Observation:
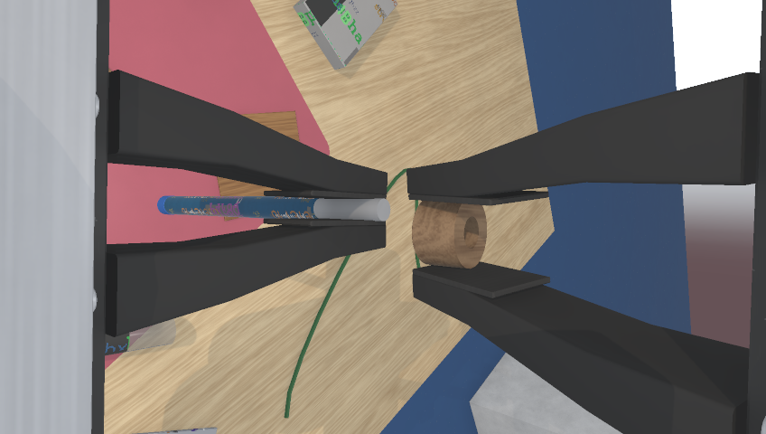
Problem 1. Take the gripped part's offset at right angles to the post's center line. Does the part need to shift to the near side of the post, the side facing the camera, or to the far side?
near

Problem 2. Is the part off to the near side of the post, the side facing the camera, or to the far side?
far

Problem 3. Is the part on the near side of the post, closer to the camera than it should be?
No

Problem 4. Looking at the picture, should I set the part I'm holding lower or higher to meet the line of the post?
higher
